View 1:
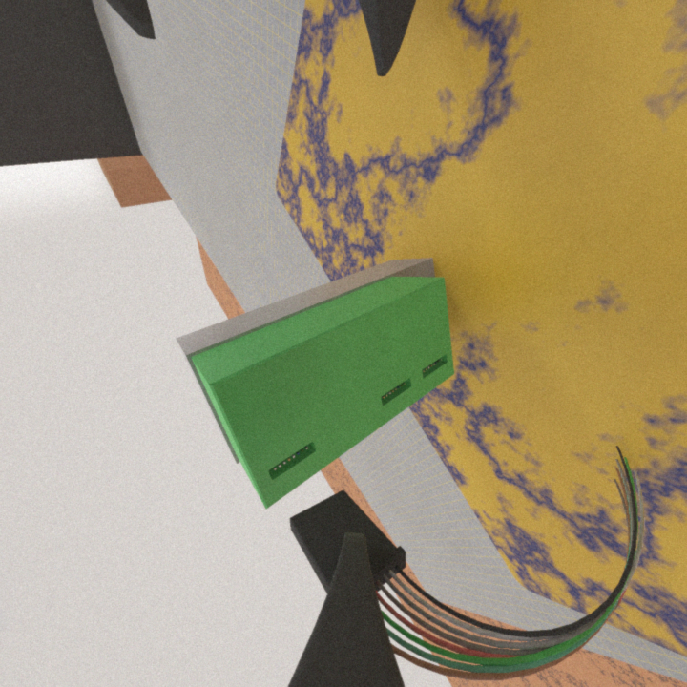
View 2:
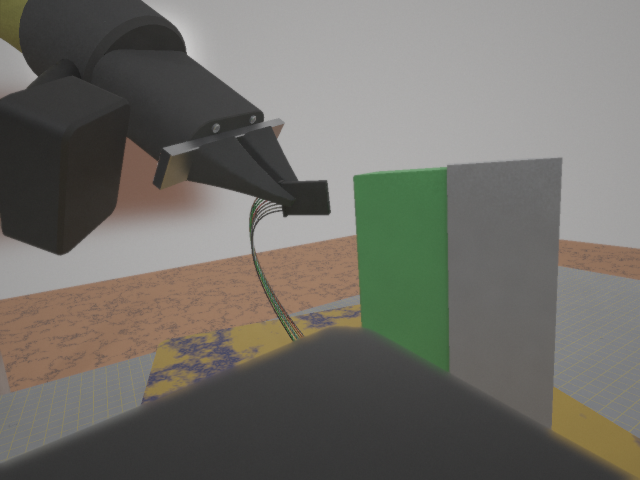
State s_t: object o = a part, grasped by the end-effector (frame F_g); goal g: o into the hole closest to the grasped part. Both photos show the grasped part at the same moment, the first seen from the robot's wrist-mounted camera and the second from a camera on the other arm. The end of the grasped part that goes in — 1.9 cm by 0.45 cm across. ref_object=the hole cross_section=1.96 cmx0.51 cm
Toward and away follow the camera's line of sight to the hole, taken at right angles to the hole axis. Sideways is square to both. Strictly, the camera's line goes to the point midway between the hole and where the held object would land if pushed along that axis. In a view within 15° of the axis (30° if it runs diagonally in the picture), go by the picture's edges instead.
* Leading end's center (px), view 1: (318, 508)
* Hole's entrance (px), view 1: (293, 460)
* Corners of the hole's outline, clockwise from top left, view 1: (267, 470), (313, 441), (316, 450), (272, 480)
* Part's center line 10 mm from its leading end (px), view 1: (335, 531)
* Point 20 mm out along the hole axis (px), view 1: (319, 491)
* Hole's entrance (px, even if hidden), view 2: (373, 202)
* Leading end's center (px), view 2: (328, 197)
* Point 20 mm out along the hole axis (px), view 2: (337, 203)
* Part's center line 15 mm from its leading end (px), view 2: (302, 198)
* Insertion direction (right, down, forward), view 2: [0.95, -0.01, -0.31]
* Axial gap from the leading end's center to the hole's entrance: 24.8 mm
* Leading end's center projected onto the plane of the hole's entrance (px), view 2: (373, 195)
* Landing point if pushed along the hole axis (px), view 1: (285, 465)

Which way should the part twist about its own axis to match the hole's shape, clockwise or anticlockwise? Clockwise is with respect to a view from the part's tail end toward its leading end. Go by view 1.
Anticlockwise

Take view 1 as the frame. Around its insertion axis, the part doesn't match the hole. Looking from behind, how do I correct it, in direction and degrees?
Counter-clockwise by 13°
